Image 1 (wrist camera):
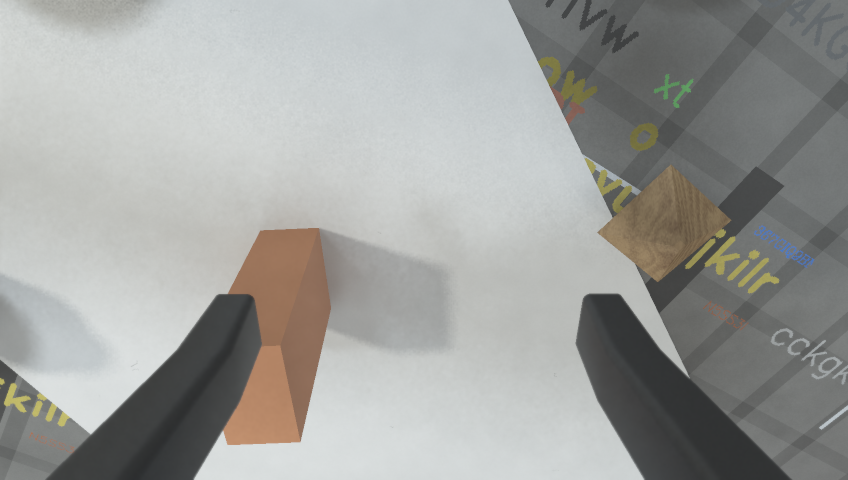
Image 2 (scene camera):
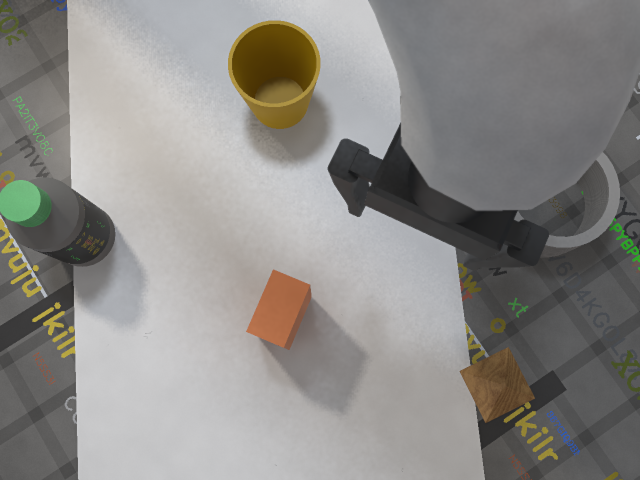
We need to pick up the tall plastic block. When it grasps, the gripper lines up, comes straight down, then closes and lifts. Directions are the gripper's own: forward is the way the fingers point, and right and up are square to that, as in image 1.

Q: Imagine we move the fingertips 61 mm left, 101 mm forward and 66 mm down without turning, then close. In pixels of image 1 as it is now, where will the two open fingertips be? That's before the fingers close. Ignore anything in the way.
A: (191, 304) and (355, 304)

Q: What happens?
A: It's held firmly, and lifts cleanly.

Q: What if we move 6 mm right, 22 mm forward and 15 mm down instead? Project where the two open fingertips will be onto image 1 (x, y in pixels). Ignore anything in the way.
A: (310, 318) and (574, 318)

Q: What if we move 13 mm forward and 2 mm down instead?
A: (272, 297) and (564, 296)

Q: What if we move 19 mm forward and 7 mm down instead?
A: (279, 299) and (556, 298)

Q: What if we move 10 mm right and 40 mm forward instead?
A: (330, 235) and (580, 235)
